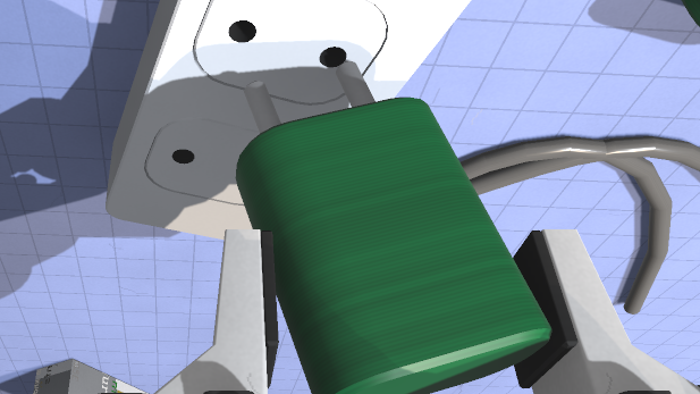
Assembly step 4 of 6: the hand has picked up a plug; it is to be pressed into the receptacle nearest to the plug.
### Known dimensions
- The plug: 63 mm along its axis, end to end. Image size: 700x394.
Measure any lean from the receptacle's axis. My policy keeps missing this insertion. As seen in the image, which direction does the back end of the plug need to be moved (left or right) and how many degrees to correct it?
Left, 16 degrees

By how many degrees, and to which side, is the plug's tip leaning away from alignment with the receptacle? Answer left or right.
16 degrees, left

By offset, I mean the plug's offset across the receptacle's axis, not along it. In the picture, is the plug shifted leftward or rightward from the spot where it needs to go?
It's shifted rightward.

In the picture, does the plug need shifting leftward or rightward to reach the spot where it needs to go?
It needs shifting leftward.

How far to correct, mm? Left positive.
1.7 mm

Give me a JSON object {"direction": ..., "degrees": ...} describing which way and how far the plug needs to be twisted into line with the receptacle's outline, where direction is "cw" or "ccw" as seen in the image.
{"direction": "cw", "degrees": 19}

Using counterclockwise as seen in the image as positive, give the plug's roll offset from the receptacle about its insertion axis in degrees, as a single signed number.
19

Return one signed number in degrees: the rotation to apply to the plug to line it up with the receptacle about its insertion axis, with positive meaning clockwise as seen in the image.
19

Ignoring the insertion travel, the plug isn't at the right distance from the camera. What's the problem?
It's too far from the camera.

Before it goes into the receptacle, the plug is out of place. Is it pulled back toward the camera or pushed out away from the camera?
Pushed out

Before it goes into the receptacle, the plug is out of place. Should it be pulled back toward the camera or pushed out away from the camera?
Pulled back

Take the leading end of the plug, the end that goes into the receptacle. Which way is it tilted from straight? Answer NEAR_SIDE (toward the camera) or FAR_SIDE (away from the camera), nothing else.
NEAR_SIDE

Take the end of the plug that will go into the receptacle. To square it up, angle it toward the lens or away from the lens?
Away from the lens

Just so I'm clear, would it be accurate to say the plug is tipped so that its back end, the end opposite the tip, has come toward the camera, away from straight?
No
